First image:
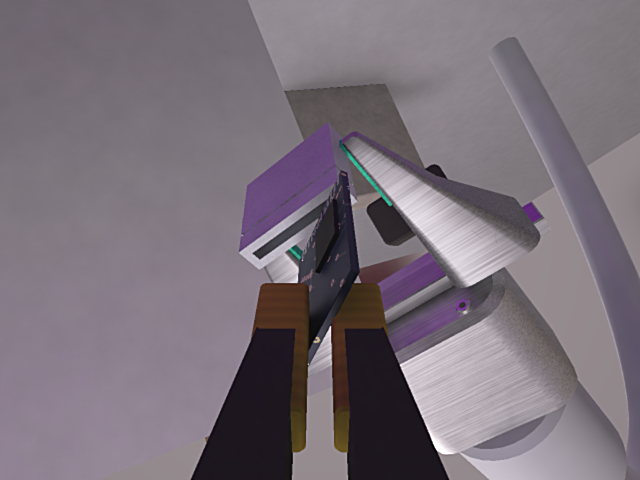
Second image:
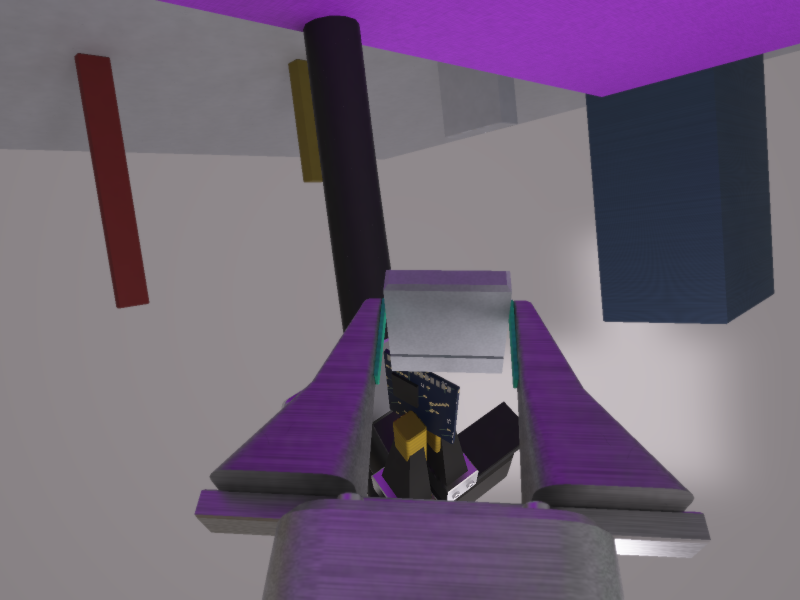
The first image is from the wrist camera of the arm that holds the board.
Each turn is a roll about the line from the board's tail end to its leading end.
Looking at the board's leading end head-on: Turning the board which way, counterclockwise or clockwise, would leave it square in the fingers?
clockwise
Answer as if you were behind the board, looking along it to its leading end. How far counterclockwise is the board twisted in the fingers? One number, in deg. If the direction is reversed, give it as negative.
-22
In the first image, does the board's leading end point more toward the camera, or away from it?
away
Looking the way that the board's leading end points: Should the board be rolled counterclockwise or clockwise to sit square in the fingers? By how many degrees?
counterclockwise, 22°
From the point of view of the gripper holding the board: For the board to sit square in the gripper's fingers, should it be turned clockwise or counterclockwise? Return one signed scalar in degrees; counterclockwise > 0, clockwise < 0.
22
